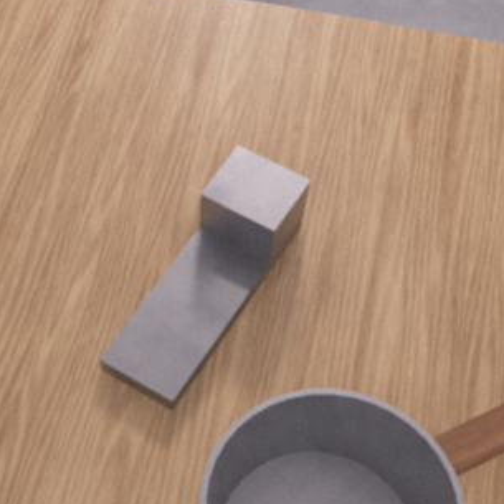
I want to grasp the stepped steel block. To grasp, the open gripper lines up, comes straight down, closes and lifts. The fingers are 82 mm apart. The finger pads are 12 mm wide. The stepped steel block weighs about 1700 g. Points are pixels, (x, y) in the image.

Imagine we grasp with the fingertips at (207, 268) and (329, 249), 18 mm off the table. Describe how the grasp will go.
It slips out as the fingers close.
